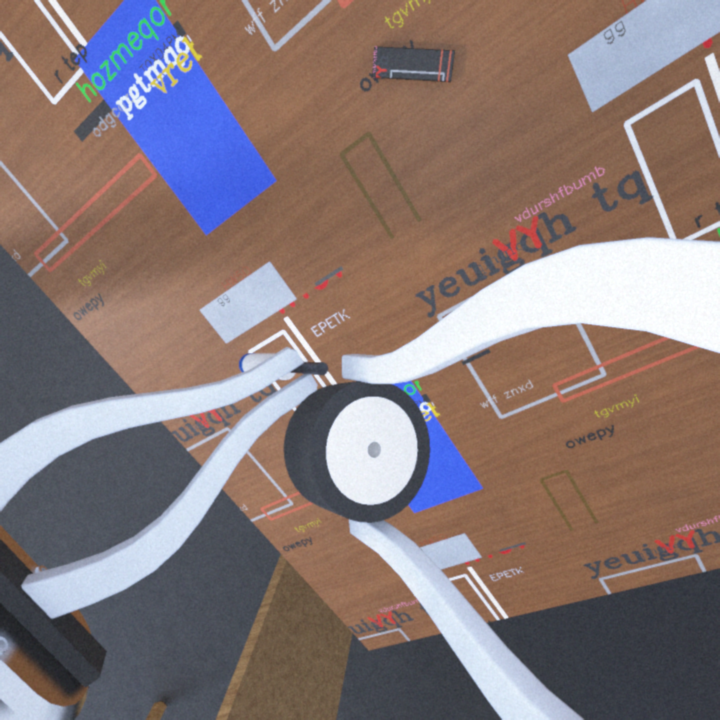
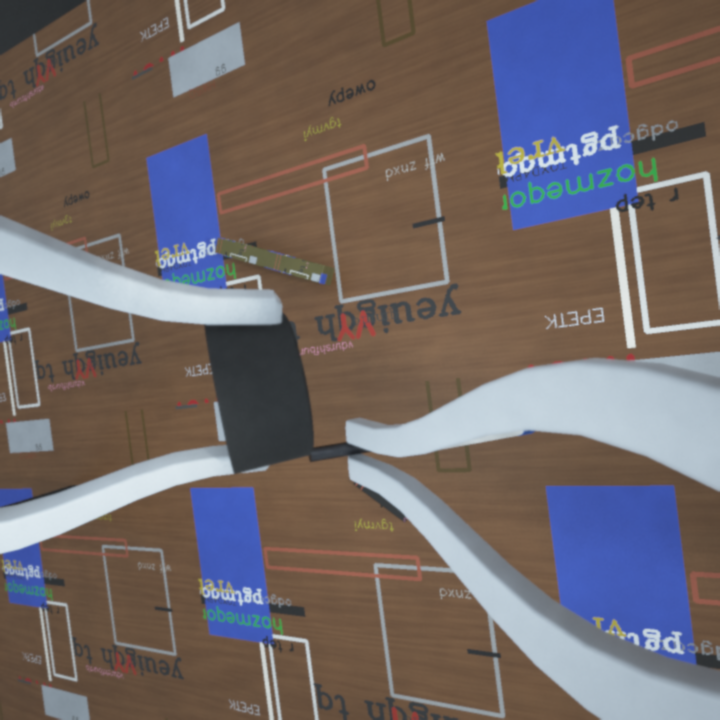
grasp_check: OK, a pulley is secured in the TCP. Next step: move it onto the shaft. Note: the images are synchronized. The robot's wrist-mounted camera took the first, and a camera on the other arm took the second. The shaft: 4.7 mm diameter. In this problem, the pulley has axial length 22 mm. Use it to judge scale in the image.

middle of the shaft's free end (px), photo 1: [322, 368]
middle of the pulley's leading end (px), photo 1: [341, 445]
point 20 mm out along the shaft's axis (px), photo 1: [349, 370]
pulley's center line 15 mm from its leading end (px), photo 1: [363, 448]
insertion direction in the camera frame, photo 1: [-0.50, -0.01, 0.87]
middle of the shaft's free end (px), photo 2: [309, 455]
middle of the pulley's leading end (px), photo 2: [295, 382]
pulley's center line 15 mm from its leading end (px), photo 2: [244, 393]
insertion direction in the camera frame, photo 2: [0.94, -0.09, 0.33]
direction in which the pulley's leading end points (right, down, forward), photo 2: [0.94, -0.19, 0.27]
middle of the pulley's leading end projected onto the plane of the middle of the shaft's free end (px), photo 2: [310, 381]
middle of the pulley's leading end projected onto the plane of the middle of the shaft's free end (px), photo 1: [335, 443]

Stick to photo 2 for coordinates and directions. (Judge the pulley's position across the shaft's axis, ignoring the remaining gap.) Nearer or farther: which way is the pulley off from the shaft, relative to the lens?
Nearer

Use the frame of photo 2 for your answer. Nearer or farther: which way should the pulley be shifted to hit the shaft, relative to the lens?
Farther

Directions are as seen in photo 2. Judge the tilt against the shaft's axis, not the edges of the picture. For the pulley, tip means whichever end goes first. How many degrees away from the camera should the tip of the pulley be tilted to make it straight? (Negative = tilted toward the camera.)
4°

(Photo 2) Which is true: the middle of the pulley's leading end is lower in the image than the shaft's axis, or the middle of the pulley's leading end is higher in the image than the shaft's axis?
higher

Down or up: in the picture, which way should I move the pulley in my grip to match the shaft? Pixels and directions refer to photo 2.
down
